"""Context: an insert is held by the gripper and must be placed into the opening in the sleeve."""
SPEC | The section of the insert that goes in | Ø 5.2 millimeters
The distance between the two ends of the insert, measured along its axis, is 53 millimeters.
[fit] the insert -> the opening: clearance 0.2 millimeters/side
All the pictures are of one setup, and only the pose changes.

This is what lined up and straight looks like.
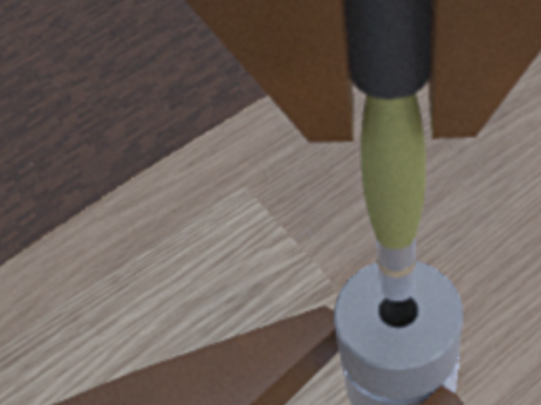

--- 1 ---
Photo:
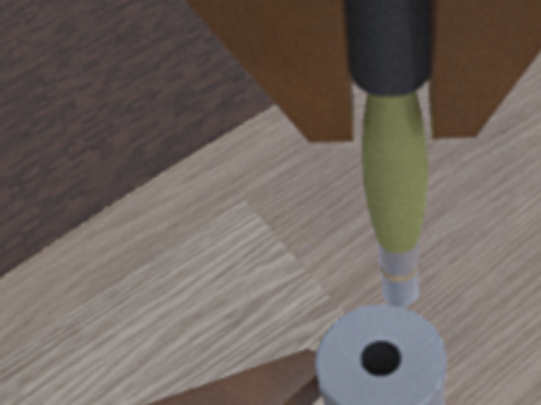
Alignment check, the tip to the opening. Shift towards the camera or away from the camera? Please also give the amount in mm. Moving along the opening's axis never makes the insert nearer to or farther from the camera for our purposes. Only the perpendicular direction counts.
5.6 mm towards

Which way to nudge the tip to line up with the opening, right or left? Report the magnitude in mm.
3.2 mm left

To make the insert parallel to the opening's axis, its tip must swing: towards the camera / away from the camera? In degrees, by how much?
1° away
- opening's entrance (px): (380, 358)
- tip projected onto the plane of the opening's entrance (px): (401, 323)

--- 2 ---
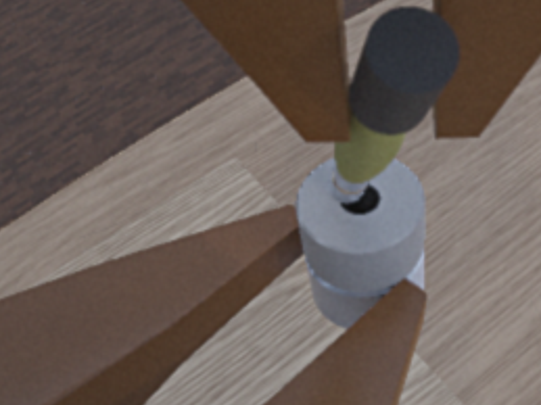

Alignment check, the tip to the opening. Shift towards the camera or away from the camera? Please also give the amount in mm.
1.5 mm towards

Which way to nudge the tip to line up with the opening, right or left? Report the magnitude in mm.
1.9 mm right

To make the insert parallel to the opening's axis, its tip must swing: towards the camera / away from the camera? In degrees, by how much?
27° towards
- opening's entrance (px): (360, 198)
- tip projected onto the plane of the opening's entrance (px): (346, 192)

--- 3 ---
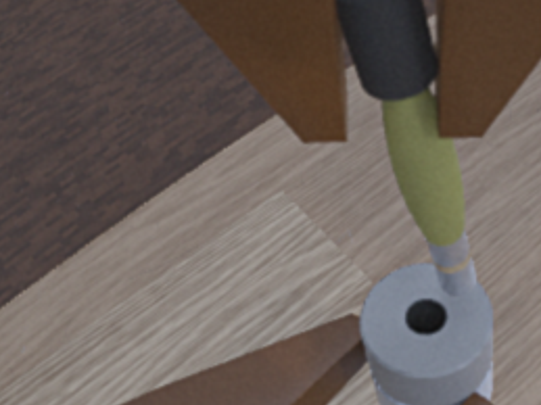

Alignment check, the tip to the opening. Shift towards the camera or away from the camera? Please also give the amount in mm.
3.2 mm towards

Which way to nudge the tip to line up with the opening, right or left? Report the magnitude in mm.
4.9 mm left

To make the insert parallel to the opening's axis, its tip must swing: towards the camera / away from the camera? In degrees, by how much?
0°
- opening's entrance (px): (426, 316)
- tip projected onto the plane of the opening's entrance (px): (458, 295)

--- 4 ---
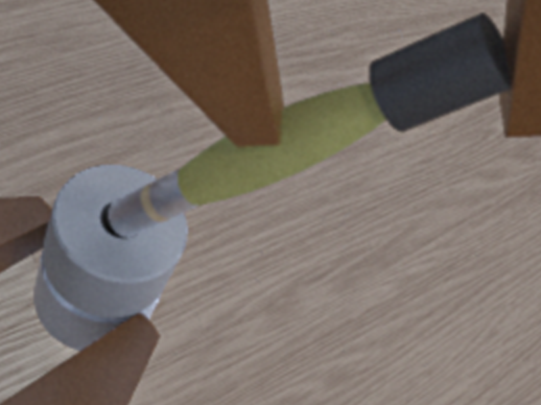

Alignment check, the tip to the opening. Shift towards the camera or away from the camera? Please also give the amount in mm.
2.8 mm away
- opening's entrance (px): (121, 219)
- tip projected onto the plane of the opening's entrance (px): (116, 235)
